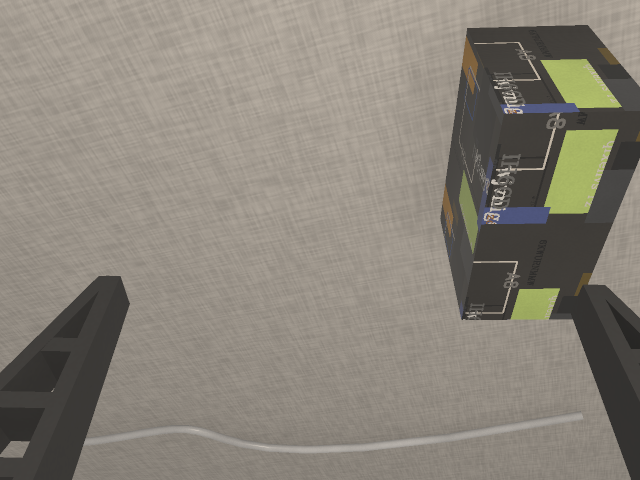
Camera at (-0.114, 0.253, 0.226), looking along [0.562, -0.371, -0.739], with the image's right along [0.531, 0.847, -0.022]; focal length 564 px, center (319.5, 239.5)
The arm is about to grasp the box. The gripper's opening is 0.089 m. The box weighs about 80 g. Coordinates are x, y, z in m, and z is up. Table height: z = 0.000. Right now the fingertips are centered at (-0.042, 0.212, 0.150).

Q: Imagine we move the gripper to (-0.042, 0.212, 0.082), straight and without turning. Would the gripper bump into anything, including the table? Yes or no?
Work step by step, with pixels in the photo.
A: Path of the gripper's tip: (349, 294) to (345, 117)
Height above the table: 0.150 m to 0.082 m
Nothing is in the way.
Answer: No
